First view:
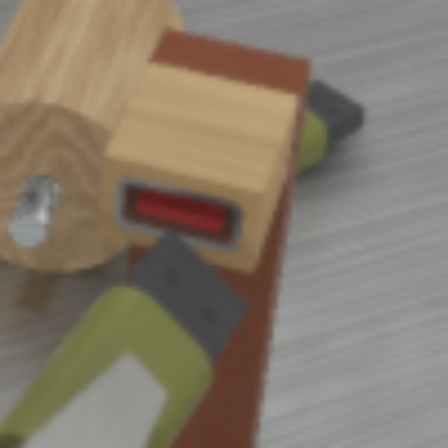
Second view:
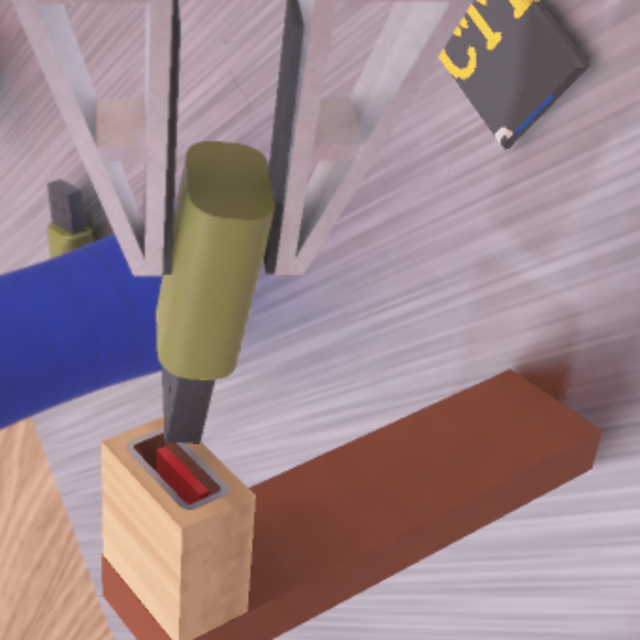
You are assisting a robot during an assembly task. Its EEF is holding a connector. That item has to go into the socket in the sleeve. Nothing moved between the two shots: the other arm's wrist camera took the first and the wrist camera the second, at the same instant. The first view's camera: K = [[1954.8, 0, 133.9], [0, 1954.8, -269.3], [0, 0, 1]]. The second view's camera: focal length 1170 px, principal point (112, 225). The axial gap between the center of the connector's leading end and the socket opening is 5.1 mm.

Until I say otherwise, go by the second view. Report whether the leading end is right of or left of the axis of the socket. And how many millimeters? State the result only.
Right, 0.3 mm
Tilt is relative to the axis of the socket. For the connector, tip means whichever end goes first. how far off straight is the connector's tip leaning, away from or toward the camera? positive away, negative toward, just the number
+8°
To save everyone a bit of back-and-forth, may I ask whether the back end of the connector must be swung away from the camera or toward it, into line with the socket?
Away
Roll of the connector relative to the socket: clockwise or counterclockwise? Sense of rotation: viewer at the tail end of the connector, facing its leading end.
Clockwise
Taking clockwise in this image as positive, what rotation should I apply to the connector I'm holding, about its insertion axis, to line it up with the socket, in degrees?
-31°
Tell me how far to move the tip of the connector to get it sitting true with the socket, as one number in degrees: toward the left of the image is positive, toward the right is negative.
-7°
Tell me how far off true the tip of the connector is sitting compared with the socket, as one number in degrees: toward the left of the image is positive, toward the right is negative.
7°
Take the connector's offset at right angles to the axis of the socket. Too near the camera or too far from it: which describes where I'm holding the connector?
Too far from it.
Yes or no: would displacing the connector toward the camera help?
Yes
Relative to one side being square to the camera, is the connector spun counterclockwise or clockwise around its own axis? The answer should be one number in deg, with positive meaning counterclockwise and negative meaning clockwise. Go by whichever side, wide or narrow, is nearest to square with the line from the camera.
11
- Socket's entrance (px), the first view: (178, 214)
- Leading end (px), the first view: (201, 276)
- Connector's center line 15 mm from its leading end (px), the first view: (139, 359)
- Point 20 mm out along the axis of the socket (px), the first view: (129, 329)
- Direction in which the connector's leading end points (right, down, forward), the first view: [0.45, -0.34, 0.83]
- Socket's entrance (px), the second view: (176, 467)
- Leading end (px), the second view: (180, 407)
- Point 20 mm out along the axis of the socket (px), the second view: (179, 335)
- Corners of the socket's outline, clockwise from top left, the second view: (131, 446), (165, 431), (223, 490), (188, 506)
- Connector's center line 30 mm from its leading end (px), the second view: (220, 222)
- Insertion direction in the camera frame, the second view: [0.01, 0.87, 0.50]
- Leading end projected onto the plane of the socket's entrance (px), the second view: (179, 439)
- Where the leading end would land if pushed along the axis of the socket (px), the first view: (212, 247)
